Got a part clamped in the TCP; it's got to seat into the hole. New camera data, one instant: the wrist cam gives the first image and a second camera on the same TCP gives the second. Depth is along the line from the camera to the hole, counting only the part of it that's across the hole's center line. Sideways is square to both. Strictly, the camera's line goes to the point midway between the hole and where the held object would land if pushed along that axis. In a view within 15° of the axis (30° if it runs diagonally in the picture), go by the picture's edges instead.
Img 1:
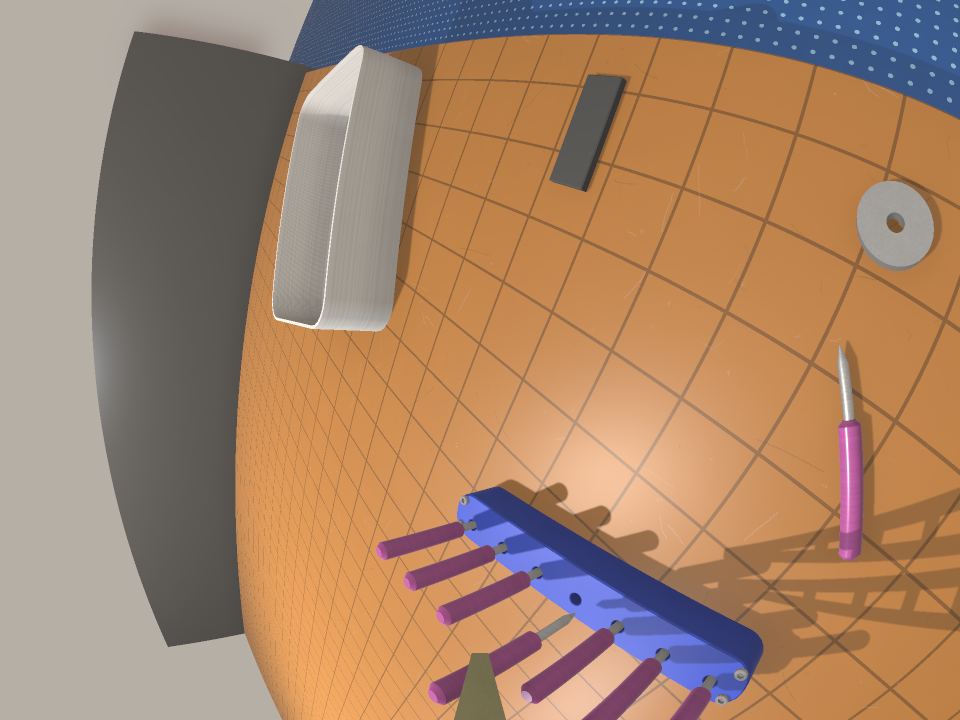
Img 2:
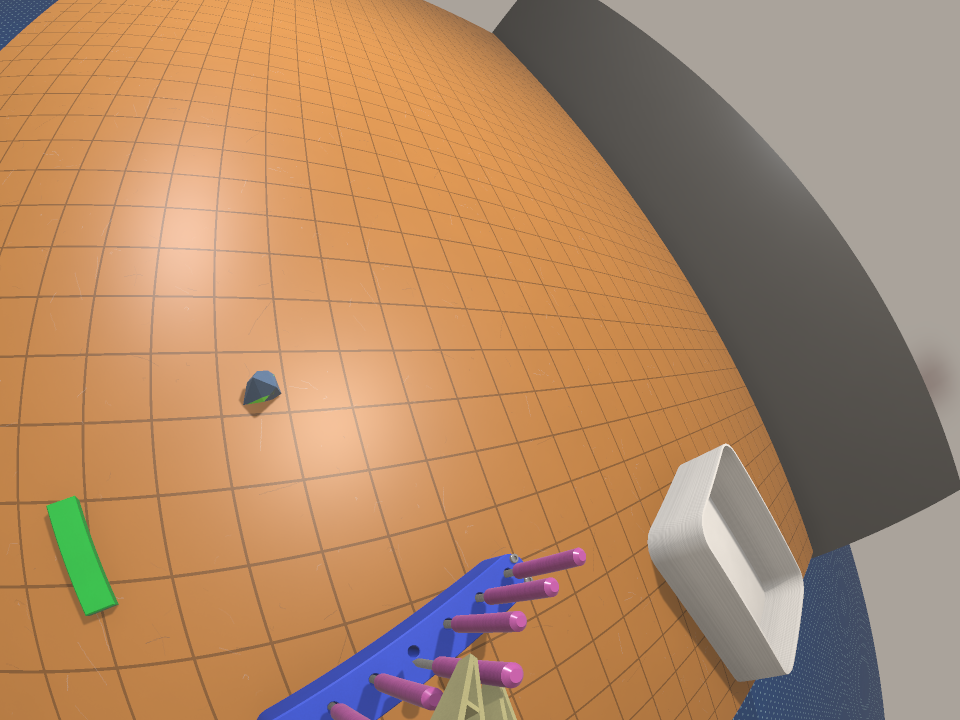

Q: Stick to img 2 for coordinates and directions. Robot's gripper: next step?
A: Move the part 5.0 mm toward the top of the picture and 4.0 mm further from the camera. Then slide it straight in.
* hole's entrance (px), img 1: (575, 599)
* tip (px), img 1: (575, 613)
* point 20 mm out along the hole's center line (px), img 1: (547, 617)
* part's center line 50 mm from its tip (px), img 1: (490, 665)
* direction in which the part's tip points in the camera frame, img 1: [0.74, 0.00, 0.67]
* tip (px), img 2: (412, 661)
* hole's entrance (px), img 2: (414, 651)
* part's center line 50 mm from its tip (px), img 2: (471, 670)
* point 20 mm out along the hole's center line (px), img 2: (433, 654)
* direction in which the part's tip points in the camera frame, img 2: [-0.55, 0.50, 0.67]
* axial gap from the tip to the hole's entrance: 8.7 mm
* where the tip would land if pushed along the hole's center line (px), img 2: (405, 660)
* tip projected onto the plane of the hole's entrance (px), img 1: (586, 605)

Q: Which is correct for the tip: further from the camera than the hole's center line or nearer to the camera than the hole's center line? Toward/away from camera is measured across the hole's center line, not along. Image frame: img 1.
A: nearer

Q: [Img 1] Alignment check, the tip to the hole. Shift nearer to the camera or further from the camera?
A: further
